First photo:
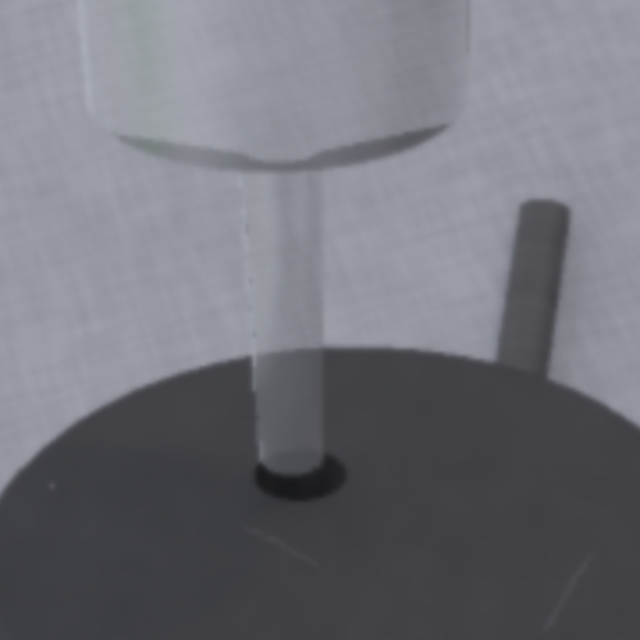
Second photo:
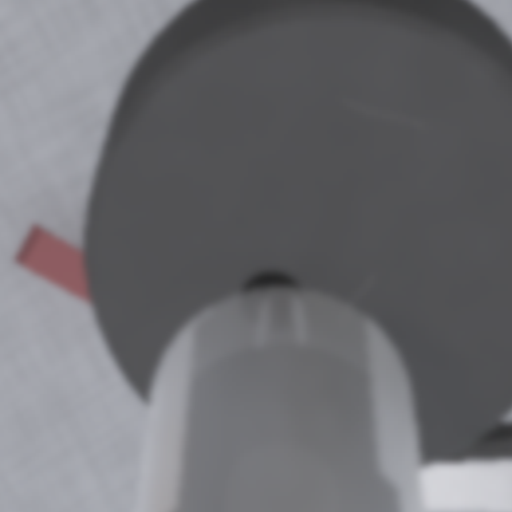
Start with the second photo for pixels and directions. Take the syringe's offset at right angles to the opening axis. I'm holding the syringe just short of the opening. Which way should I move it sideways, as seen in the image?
Left.

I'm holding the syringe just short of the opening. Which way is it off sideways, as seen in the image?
Right.

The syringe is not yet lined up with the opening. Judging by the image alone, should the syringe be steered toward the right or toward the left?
Toward the left
